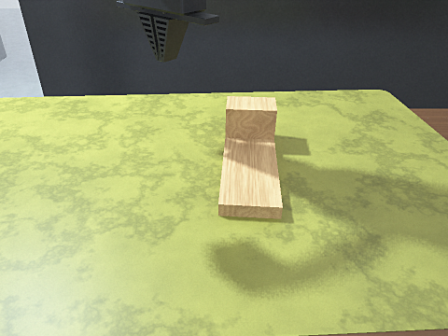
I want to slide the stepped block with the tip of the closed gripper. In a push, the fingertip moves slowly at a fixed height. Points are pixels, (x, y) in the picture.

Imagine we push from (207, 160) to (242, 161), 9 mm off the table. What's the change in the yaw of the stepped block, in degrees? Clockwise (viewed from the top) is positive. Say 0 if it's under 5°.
-23
